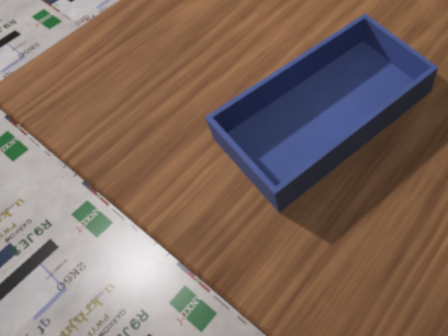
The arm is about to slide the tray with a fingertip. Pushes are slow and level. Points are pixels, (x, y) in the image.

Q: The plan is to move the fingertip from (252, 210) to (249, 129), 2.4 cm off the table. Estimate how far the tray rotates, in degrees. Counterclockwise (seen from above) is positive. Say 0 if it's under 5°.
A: -18
